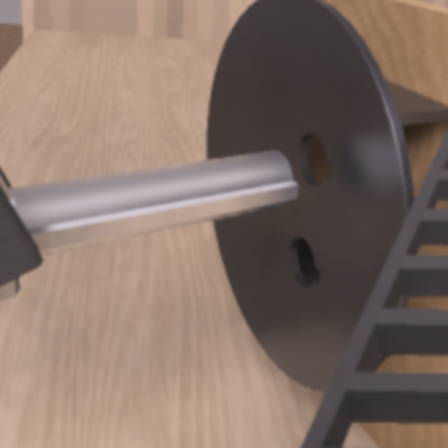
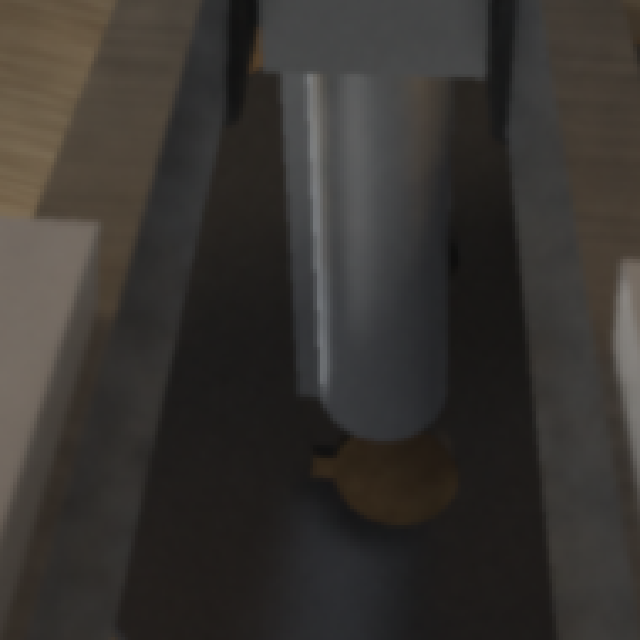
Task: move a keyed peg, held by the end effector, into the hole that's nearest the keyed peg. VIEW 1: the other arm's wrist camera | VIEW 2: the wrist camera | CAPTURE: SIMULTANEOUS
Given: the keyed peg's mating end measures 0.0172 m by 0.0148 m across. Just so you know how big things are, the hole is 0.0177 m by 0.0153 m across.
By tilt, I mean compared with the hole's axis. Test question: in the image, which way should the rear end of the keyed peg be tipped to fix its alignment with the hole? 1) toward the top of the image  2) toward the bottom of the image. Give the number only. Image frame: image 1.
1

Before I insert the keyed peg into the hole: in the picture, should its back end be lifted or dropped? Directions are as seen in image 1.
Lifted

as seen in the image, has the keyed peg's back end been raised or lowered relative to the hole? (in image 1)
it's been lowered.

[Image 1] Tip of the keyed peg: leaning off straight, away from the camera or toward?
Away

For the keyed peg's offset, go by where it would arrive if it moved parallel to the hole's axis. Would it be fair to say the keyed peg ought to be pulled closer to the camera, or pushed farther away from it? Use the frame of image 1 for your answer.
pushed

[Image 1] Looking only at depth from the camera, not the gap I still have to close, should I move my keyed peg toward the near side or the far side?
Toward the far side.

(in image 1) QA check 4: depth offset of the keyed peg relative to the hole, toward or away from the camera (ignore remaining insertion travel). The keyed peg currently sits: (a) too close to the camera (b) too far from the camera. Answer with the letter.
a

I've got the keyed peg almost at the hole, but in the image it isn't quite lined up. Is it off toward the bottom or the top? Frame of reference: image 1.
bottom

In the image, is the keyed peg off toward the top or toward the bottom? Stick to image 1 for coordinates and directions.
Bottom
